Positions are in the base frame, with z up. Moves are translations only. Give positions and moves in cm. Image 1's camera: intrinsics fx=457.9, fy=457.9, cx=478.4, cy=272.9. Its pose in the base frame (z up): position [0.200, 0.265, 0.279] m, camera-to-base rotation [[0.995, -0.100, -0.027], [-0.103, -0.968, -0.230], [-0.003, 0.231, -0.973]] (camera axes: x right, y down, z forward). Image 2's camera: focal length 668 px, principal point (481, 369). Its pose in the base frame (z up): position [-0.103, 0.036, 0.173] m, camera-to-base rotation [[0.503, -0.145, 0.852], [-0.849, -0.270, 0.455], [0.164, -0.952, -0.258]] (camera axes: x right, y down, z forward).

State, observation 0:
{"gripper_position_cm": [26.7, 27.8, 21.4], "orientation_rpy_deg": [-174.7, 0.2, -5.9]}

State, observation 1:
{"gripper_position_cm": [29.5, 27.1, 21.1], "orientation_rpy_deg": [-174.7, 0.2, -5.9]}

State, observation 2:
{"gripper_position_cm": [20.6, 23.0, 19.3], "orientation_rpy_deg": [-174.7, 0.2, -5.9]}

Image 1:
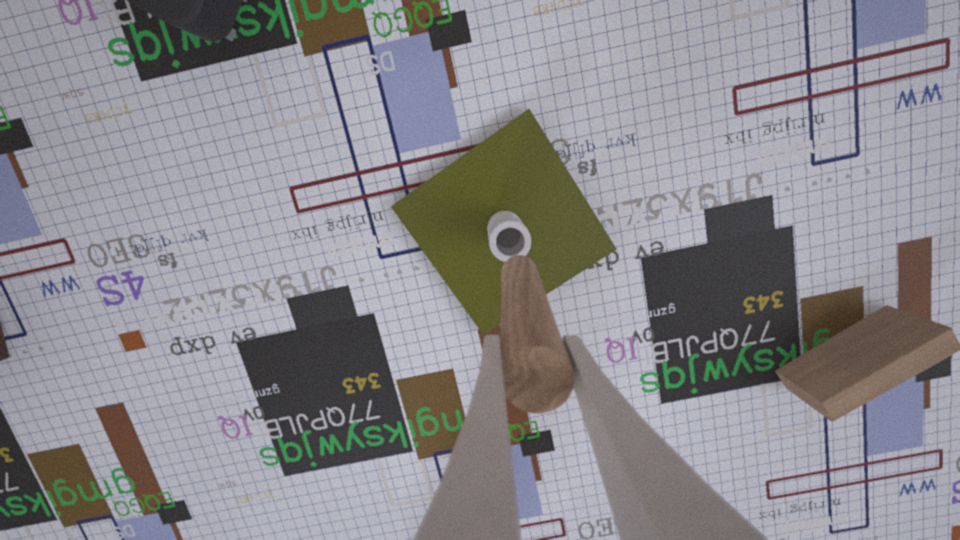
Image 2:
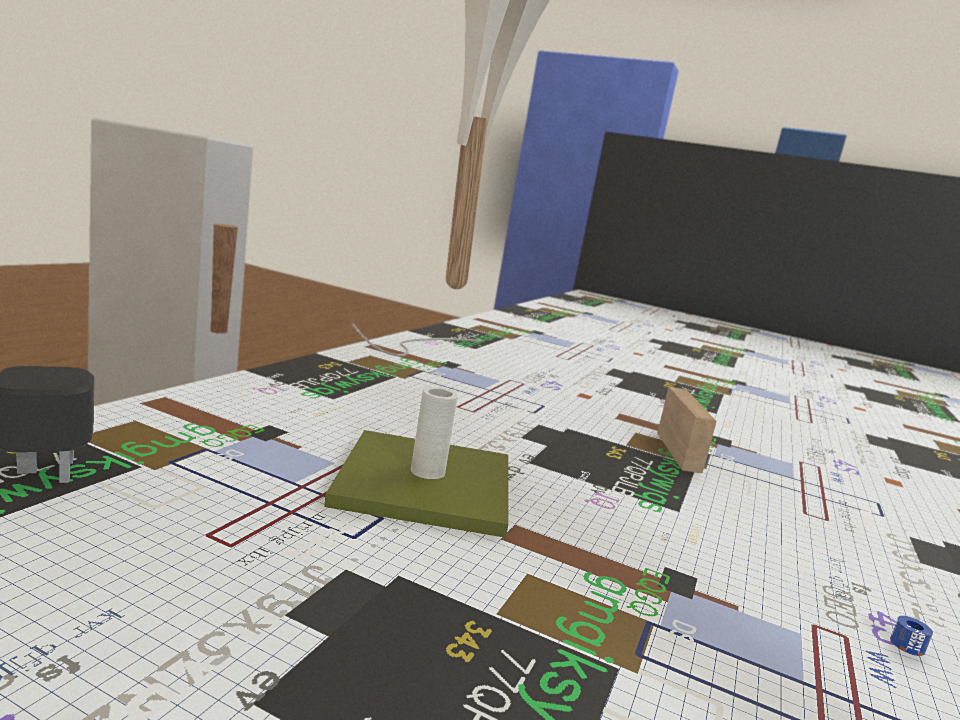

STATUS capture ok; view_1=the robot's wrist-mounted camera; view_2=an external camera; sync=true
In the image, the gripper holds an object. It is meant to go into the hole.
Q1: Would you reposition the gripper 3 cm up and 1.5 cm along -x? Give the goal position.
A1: [19.1, 23.0, 22.3]
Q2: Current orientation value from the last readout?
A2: [-174.7, 0.2, -5.9]
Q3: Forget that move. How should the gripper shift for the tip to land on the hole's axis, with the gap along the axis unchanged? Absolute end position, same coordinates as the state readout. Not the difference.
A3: [20.7, 23.0, 19.3]
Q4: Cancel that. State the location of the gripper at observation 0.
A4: [26.7, 27.8, 21.4]
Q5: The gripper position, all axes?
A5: [20.6, 23.0, 19.3]
